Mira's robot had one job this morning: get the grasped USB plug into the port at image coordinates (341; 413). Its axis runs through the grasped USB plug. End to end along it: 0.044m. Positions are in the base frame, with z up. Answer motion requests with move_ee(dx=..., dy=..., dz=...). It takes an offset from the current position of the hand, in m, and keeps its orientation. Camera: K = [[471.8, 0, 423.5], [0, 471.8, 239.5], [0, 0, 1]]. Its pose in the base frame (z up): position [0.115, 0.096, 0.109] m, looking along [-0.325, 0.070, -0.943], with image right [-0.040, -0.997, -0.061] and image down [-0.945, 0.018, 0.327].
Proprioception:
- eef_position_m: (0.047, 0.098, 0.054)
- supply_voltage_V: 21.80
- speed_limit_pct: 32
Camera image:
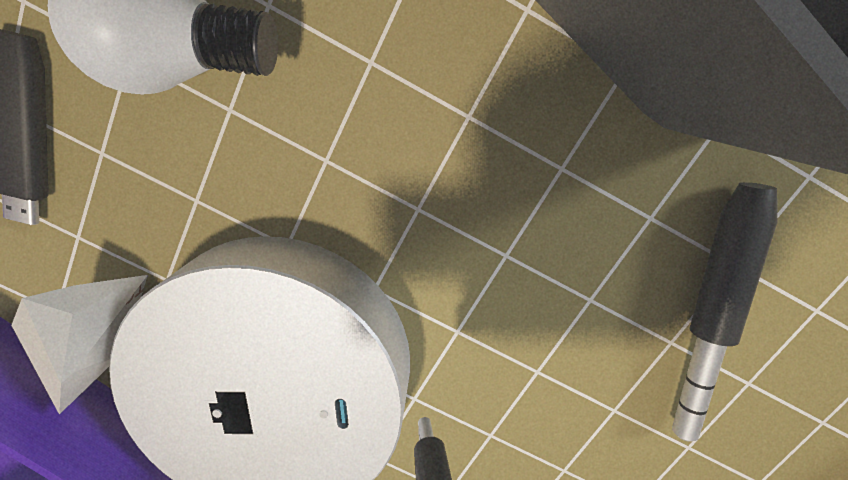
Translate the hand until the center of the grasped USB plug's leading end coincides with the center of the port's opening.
move_ee(dx=-0.006, dy=0.020, dz=-0.013)
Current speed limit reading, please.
32%
